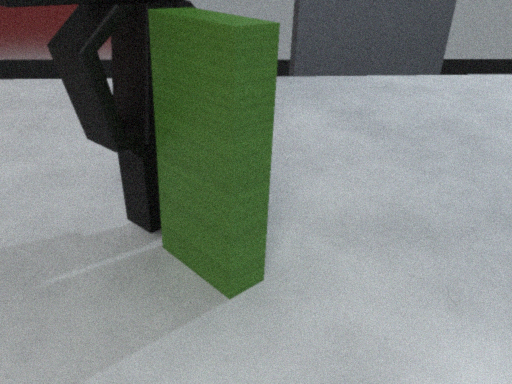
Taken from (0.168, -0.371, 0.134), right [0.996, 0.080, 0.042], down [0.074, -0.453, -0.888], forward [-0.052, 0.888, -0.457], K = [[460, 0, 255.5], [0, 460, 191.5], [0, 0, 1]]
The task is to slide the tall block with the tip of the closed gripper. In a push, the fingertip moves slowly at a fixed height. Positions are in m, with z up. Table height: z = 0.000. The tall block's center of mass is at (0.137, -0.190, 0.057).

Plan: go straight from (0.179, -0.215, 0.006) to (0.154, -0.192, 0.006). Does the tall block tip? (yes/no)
no

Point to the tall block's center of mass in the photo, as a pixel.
(210, 155)
